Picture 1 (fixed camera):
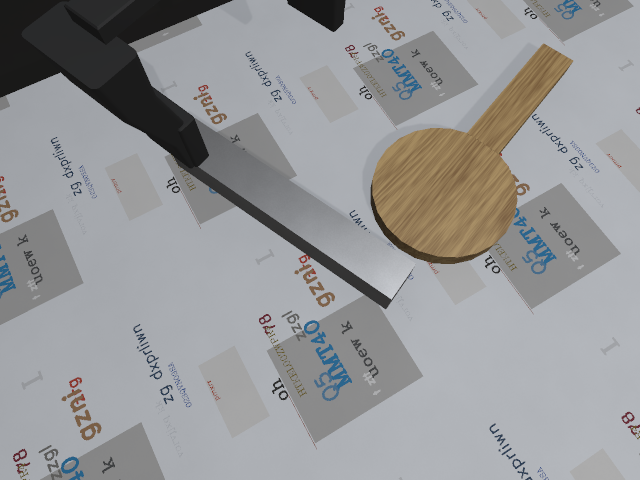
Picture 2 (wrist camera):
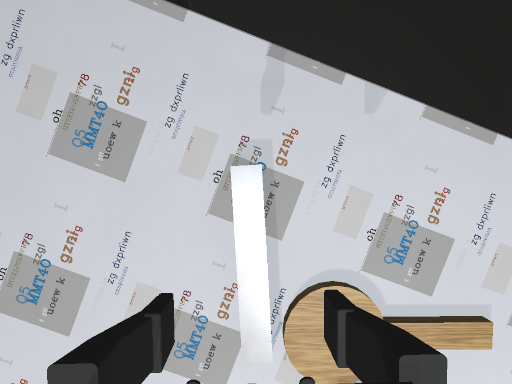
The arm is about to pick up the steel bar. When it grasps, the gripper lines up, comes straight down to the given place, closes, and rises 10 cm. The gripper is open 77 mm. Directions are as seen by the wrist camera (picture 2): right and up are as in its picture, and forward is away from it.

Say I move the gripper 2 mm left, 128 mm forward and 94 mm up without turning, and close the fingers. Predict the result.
It swings in the fingers, since they grip too far from its center of mass.

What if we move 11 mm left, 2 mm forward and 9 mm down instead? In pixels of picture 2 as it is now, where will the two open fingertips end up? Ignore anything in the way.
(153, 334) and (301, 331)

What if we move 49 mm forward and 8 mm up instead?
(193, 276) and (308, 274)

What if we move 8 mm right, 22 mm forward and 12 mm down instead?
(197, 322) and (328, 319)

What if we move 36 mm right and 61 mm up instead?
(245, 199) and (394, 197)
